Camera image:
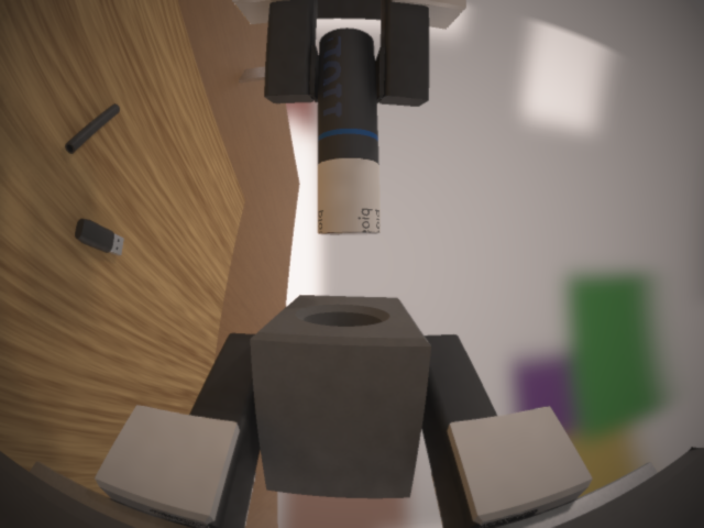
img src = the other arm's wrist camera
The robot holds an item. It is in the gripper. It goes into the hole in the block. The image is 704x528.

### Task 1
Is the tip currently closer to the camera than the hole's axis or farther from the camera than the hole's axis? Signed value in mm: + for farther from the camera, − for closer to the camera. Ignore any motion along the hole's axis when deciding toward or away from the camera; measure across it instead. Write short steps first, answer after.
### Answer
Tip at (349, 234), hole at (342, 313)
Gap along the axis ≈ 20.0 mm
Pushed straight in, it lands at (347, 302)
Its miss has a component of 11.5 px farther from the camera
Scale that way ≈ 0.77 px/mm
Offset = 11.5 / 0.77 = 14.9 mm
Answer: 14.9
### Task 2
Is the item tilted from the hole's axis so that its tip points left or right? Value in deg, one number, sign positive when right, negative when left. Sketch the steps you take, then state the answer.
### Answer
Tip at (349, 234)
50 mm back along its center line: (347, 78)
If it were straight, that would be at (353, 78)
The difference has a component of 6.5 px left
At about 3.17 px/mm, that's 6.5 / 3.17 = 2.1 mm
Its back end leans asin(2.1 / 50) = 2° that way, so its tip points right
Answer: 2
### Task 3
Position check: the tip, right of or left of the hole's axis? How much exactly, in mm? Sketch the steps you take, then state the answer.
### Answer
Tip at (349, 234), hole at (342, 313)
Gap along the axis ≈ 20.0 mm
Pushed straight in, it lands at (347, 302)
Its miss has a component of 4.5 px right
Scale that way ≈ 3.68 px/mm
Offset = 4.5 / 3.68 = 1.2 mm
Answer: Right, 1.2 mm
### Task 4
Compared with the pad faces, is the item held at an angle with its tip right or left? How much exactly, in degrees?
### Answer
Right, 2°
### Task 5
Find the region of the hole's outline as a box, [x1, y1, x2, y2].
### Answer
[302, 305, 382, 324]
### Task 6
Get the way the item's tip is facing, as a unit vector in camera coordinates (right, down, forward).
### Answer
[0.02, 1.00, 0.07]
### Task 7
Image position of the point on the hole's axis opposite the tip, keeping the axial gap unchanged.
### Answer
(344, 232)
